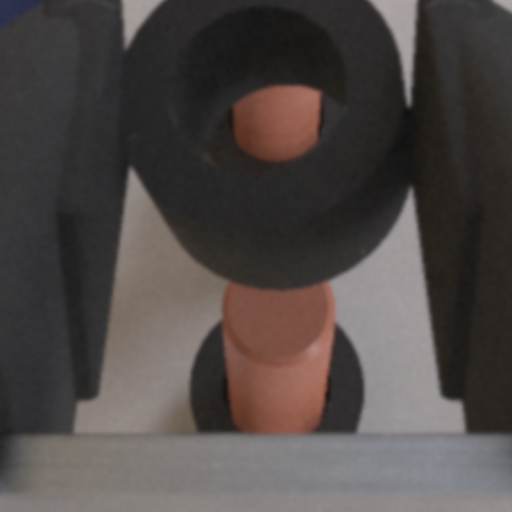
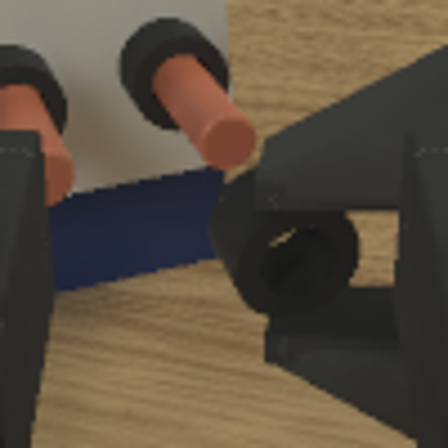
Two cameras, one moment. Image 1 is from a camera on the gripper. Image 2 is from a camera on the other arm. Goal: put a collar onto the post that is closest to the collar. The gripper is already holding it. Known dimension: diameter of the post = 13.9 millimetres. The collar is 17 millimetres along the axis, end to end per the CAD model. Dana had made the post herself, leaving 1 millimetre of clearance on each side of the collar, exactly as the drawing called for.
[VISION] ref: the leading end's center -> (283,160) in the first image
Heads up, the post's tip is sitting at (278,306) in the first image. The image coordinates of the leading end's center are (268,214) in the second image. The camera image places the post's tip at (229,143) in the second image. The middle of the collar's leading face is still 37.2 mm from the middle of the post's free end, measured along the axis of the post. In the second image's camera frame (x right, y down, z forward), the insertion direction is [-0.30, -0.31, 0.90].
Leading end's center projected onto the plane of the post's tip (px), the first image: (280,277)
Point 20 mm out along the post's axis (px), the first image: (279,252)
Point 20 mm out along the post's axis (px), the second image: (257,178)
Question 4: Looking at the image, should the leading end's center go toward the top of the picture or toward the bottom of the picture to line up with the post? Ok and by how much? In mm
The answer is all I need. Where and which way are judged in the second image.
0.0 mm
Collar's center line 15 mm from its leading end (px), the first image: (260,96)
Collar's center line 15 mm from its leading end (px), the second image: (294,257)
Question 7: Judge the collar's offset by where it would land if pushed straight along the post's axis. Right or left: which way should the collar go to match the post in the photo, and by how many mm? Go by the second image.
Right, 3.5 mm
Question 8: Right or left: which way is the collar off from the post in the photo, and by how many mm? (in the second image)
Left, 3.5 mm
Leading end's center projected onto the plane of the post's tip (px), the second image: (214,145)
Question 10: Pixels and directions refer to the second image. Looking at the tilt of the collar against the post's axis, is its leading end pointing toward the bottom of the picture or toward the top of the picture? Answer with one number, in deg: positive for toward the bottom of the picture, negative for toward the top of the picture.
-8
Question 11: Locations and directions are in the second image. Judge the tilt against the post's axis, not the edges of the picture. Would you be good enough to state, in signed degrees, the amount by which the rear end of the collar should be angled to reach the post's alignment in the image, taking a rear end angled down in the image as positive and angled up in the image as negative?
-8°
